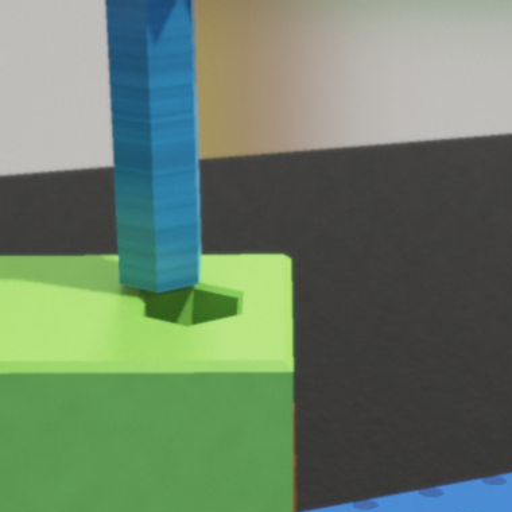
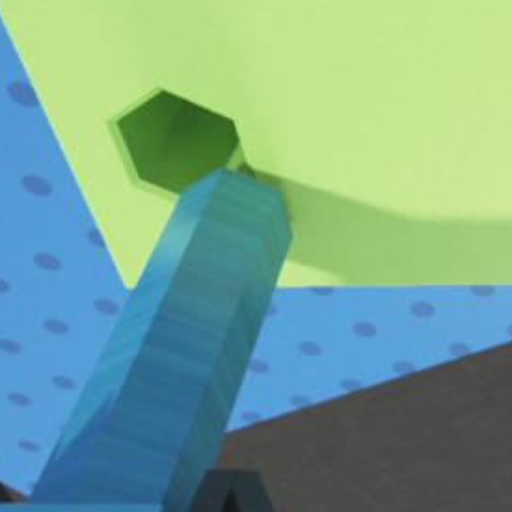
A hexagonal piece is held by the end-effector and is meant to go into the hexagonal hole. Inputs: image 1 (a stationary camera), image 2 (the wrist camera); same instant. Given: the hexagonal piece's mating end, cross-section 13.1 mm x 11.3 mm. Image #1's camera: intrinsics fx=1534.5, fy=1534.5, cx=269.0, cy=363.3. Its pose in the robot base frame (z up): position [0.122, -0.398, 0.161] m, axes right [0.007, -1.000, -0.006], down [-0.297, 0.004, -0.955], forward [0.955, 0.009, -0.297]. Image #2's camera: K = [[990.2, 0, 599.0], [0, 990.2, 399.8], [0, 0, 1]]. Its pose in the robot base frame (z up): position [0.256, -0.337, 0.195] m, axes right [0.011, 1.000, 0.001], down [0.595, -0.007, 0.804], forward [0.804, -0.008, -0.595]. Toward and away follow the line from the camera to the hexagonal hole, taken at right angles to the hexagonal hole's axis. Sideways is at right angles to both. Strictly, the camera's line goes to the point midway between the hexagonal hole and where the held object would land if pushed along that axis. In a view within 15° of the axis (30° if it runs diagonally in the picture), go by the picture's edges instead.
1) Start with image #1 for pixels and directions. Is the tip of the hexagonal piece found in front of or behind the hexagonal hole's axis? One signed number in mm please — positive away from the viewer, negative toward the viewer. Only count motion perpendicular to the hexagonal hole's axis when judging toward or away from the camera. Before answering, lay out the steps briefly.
Image #1: tip at [161, 275], hexagonal hole at [190, 303]
Image #2: tip at [239, 214], hexagonal hole at [183, 154]
Let g be the gap along the axis, d the offset away from image #1's camera, and s the offset to the right in image #1
s ≈ -4.0 mm
In image #1 it looks 4.0 mm out along the axis: 0.93 g + 0.38 d = 4.0
In image #2 it looks 8.2 mm across the axis (right is positive): 0.67 d - 0.74 s = 8.2
Solving: g = 1.1 mm, d = 7.8 mm
Final answer: 7.8
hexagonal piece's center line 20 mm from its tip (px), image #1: [155, 141]
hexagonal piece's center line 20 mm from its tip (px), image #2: [190, 328]
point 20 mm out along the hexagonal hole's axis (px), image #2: [125, 265]
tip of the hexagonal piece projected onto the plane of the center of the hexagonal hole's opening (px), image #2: [241, 207]
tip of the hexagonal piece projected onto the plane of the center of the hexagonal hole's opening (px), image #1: [161, 284]
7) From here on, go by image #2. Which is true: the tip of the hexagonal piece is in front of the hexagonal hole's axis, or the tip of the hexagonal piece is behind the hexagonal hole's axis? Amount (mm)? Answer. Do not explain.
3.4 mm behind
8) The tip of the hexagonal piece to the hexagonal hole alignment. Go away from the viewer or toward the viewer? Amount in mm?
3.4 mm toward
